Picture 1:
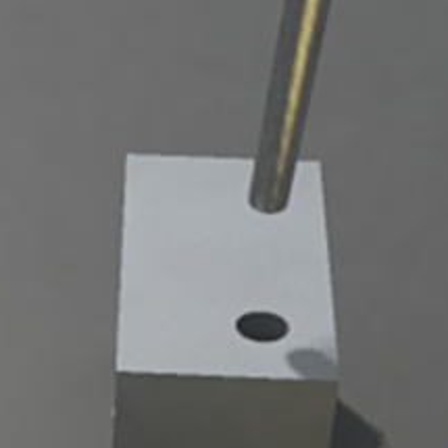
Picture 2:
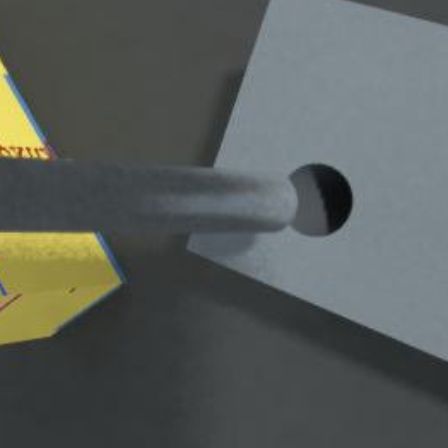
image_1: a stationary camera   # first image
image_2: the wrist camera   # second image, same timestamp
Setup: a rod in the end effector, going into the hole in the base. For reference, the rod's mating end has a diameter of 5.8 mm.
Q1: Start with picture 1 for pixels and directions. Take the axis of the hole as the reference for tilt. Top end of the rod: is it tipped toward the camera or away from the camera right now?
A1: toward

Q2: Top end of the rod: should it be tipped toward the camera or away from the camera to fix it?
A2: away

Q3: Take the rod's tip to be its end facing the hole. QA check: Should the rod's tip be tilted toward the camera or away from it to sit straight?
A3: The tip should be tilted 11° toward the camera.

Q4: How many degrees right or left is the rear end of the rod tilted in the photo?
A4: 4° right.

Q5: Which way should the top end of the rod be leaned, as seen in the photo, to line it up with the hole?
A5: Left

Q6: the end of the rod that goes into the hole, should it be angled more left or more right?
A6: right

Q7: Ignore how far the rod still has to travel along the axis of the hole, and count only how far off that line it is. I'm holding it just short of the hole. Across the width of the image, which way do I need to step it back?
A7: To the right.

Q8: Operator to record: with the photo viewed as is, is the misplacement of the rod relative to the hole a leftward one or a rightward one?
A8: Leftward

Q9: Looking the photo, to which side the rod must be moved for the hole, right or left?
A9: Right

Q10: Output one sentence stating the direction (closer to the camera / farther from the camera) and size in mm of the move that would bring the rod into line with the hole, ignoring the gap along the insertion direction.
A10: Move it 2.8 mm closer to the camera.

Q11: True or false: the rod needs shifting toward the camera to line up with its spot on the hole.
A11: True
